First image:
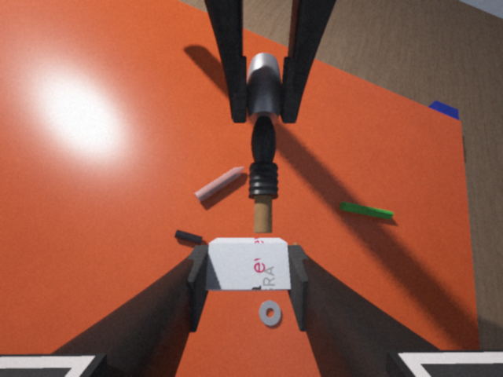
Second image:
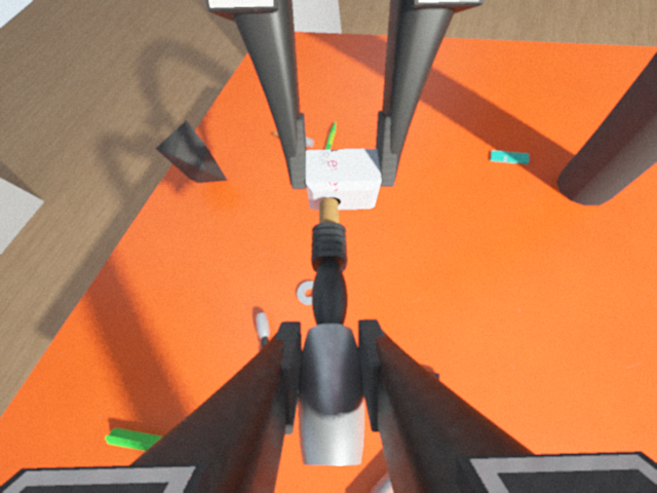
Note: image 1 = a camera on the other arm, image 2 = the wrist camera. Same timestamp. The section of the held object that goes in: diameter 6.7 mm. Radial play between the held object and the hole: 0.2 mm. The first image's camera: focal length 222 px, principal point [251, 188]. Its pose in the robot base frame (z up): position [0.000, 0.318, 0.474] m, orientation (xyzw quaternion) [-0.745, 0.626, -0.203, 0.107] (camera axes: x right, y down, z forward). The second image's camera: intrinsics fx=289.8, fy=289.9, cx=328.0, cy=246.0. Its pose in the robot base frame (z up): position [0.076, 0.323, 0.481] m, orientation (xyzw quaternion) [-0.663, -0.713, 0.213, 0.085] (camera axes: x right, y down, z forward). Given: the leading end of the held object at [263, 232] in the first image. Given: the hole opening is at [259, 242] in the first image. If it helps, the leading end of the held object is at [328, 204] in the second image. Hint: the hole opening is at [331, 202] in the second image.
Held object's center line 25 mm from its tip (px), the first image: [263, 167]
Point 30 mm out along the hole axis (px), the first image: [258, 172]
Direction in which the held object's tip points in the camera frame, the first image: [-0.02, 0.97, -0.25]
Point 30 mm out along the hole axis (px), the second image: [334, 280]
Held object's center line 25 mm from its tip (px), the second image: [329, 264]
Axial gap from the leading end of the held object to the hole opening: 2.8 mm
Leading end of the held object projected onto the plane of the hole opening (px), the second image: [328, 197]
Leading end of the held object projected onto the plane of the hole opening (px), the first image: [263, 240]
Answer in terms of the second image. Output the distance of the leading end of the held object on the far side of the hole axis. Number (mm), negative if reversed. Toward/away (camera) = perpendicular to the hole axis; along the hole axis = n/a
-3.2
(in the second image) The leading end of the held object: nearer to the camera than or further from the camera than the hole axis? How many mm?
3.2 mm nearer
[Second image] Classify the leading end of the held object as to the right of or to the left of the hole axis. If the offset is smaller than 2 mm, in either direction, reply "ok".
ok
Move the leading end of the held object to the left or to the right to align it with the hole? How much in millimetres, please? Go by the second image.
1.1 mm right
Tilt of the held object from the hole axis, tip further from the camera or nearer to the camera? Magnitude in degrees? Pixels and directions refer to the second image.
12.4° further
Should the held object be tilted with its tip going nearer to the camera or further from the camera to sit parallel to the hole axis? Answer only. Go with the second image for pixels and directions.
Nearer
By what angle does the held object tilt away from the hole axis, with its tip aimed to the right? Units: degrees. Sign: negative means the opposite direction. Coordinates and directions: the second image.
1.0
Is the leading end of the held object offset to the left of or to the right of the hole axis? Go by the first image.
Right
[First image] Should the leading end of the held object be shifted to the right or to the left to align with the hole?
Left
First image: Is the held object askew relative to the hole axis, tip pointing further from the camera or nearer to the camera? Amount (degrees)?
12.3° further
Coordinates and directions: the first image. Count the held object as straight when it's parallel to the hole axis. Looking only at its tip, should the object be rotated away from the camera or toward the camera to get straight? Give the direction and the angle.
Toward the camera, 12.3°
